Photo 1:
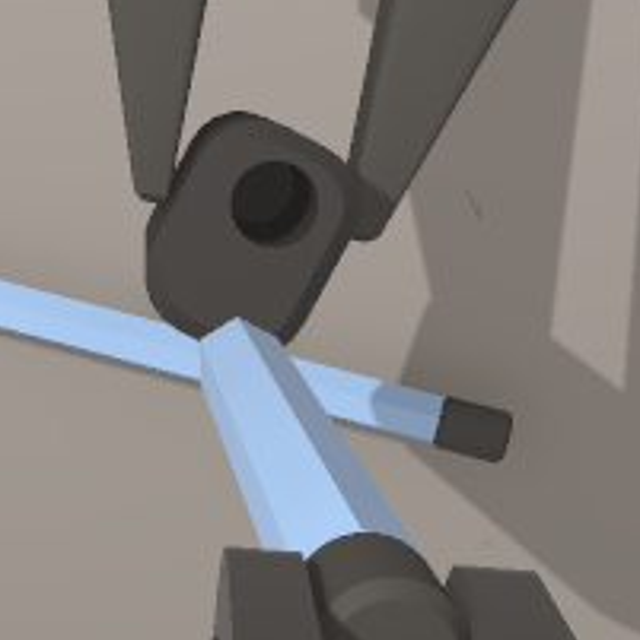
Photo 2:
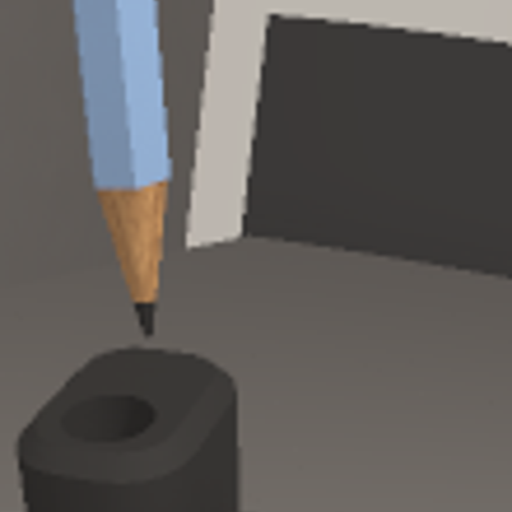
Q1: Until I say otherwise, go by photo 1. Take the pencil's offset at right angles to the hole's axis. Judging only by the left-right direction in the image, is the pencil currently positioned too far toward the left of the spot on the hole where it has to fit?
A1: Yes
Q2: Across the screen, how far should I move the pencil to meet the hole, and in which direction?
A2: 6 mm to the right
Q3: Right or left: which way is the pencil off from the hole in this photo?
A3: It's off to the left.
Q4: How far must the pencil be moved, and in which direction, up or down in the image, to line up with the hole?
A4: 15 mm up
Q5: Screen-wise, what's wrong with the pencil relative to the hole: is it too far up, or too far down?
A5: It's too far down on the screen.
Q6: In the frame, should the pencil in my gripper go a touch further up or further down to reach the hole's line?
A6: up
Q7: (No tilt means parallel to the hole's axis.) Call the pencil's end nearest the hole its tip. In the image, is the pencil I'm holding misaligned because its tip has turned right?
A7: No
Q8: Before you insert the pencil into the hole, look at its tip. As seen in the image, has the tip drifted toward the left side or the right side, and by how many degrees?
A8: The left side, 2 degrees
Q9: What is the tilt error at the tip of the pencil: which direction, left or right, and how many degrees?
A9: Left, 2°
